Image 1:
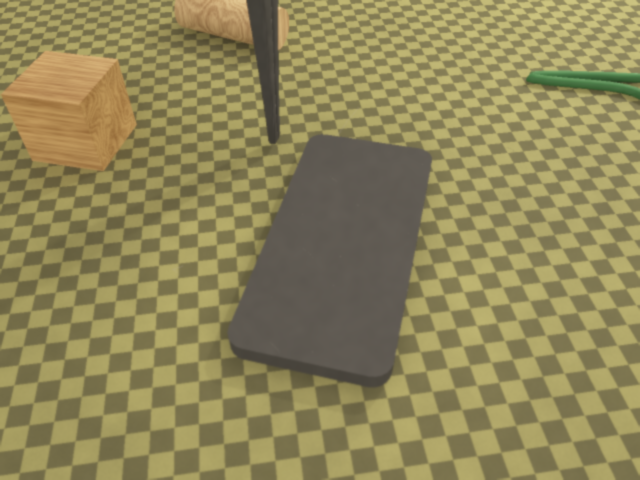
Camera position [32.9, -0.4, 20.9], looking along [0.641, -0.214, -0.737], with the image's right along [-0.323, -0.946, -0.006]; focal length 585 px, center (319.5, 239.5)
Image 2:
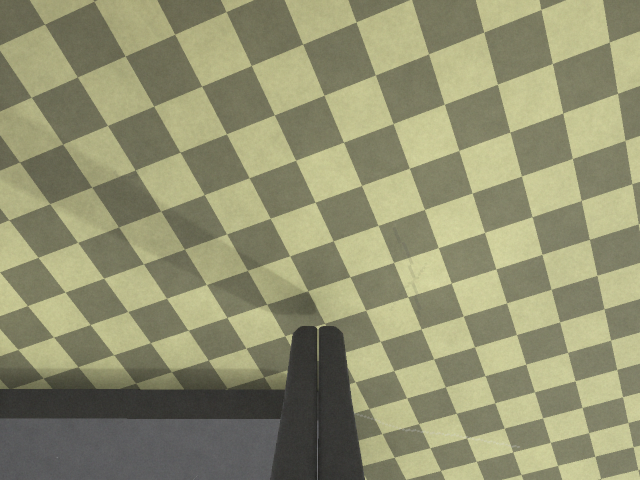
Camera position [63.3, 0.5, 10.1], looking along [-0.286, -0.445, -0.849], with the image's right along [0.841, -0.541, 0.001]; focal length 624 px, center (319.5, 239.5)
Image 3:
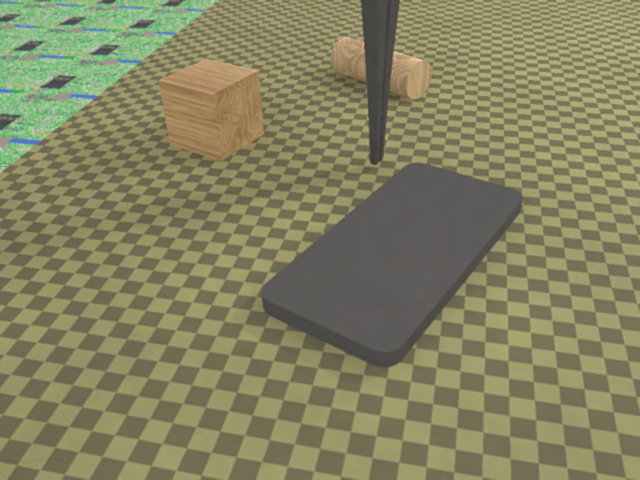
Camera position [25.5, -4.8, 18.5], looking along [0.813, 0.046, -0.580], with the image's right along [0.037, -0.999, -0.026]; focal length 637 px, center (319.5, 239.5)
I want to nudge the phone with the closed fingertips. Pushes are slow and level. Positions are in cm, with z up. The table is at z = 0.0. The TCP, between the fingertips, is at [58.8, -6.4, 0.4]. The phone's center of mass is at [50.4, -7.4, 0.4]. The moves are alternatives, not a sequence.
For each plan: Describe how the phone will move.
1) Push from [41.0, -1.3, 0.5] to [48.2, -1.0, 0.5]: It slides, and turns clockwise by about 15° (seen from above).
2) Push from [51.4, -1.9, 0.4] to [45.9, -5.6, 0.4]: It slides, and turns counterclockwise by about 30° (seen from above).
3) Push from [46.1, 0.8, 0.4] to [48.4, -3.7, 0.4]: It slides, and turns counterclockwise by about 10° (seen from above).
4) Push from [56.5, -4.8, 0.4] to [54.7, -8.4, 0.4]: It slides, and turns clockwise by about 15° (seen from above).
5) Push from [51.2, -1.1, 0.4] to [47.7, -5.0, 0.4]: It slides, and turns counterclockwise by about 20° (seen from above).
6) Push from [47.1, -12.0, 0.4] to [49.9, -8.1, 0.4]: It slides along with almost no turn.
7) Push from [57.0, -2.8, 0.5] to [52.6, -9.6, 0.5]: It slides, and turns clockwise by about 25° (seen from above).
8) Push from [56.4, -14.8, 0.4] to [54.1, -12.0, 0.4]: It slides along with almost no turn.
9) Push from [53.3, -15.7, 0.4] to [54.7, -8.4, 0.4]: It slides, and turns counterclockwise by about 30° (seen from above).
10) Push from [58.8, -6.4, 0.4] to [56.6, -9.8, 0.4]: It slides, and turns clockwise by about 15° (seen from above).
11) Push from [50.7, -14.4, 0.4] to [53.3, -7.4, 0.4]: It slides, and turns counterclockwise by about 30° (seen from above).
